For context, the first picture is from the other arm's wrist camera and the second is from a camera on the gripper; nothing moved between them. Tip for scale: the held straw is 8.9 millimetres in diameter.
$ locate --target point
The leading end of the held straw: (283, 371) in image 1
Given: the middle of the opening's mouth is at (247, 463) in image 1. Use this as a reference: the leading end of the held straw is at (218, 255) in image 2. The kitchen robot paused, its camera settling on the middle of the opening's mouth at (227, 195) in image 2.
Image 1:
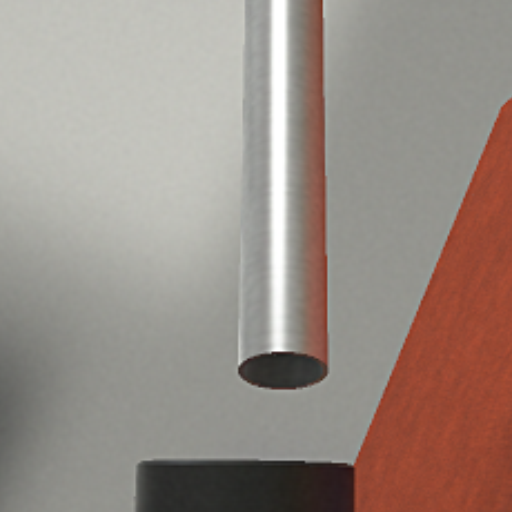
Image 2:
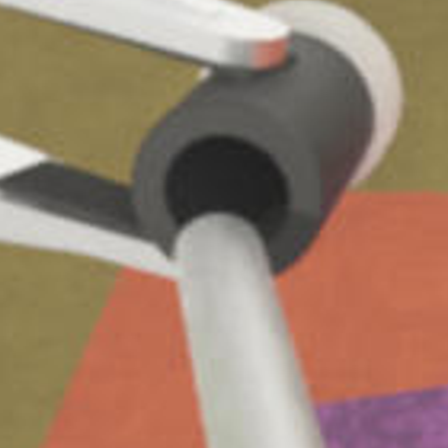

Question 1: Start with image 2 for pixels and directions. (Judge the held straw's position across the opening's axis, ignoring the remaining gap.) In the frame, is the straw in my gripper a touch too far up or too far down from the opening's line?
down
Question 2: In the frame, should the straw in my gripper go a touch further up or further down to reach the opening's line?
up
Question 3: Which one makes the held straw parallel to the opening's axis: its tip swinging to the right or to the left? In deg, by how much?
Right, 19°
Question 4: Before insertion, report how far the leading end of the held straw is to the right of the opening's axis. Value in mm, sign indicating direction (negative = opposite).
1.2
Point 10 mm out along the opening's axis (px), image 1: (249, 360)
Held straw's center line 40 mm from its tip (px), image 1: (284, 49)
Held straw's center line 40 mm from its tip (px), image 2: (259, 420)
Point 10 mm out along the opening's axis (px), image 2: (202, 227)
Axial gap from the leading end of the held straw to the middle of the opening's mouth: 9.1 mm
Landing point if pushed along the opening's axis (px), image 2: (240, 225)
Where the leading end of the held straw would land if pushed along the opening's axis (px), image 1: (281, 464)
